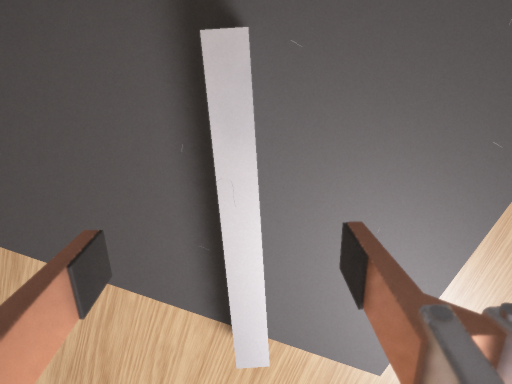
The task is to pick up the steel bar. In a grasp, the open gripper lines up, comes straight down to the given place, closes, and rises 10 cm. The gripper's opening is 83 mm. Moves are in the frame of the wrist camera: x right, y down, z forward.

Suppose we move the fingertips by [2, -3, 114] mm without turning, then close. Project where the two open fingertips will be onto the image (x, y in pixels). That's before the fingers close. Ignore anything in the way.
[182, 218] and [302, 214]

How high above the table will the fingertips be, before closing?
14 mm

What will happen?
It's held firmly, and lifts cleanly.

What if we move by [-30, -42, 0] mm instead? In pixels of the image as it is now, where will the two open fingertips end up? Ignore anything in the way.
[25, 135] and [258, 128]
